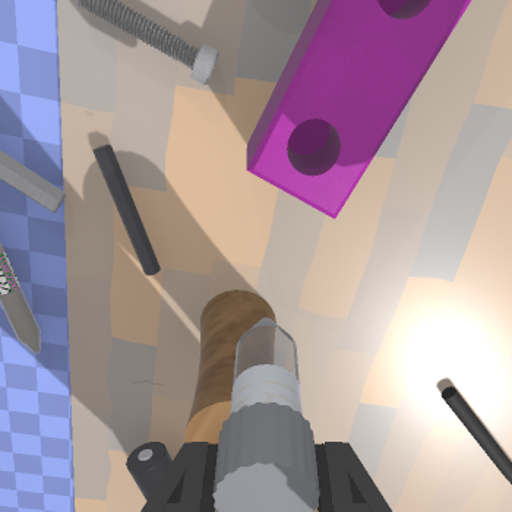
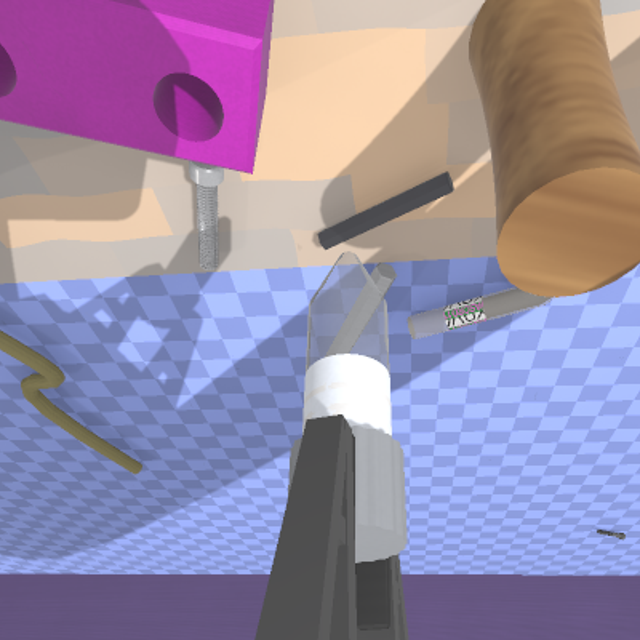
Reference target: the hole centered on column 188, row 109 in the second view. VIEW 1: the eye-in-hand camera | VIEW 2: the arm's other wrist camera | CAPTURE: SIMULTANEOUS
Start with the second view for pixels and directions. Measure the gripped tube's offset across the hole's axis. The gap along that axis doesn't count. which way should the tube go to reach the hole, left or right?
left
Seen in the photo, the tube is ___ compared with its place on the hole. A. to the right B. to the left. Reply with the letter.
A
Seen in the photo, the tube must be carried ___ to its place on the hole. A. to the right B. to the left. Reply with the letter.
B
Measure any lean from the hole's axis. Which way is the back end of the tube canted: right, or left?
It's canted right.
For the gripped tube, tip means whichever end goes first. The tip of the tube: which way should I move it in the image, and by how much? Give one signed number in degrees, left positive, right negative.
-2°
